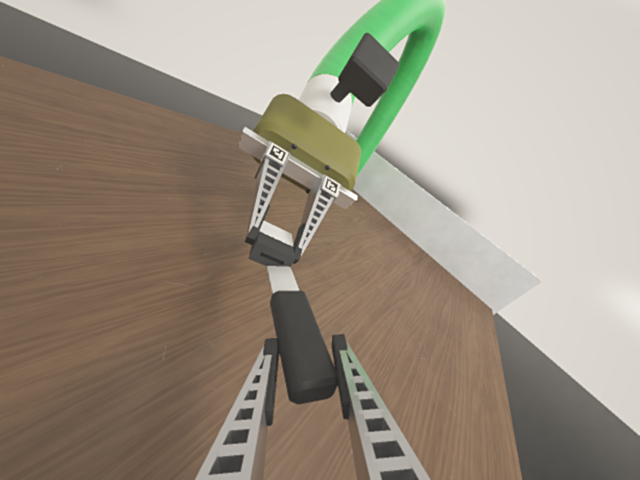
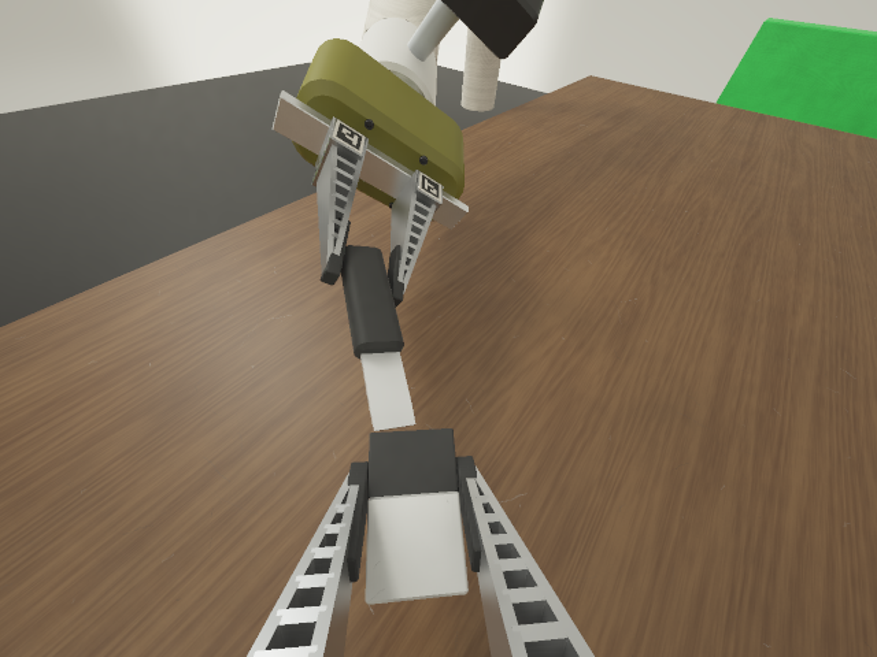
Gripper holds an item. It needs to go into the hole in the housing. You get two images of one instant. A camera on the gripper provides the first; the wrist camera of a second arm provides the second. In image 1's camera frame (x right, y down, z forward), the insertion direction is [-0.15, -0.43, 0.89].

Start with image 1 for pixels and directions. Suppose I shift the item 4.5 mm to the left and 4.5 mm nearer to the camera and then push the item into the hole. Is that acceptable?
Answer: Not yet. Tilt the item's tail end 9.4 degrees to the left and 5.0 degrees nearer to the camera, pivoting on its leading end. Turn it 16.9 degrees clockwise, as seen from its tail end. Then make that move, and push it straight in.
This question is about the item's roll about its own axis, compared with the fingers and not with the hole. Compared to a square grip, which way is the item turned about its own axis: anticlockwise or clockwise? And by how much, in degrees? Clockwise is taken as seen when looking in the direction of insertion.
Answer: 14.6 degrees clockwise
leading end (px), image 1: (278, 266)
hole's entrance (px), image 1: (272, 258)
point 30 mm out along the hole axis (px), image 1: (271, 282)
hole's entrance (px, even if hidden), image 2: (411, 435)
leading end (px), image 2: (395, 427)
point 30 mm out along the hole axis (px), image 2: (409, 361)
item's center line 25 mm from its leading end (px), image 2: (383, 369)
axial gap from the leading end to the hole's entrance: 3.5 mm
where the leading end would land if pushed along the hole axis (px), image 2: (395, 437)
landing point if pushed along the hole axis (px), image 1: (278, 264)
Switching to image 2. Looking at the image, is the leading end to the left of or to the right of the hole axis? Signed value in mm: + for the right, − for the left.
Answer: -6.0
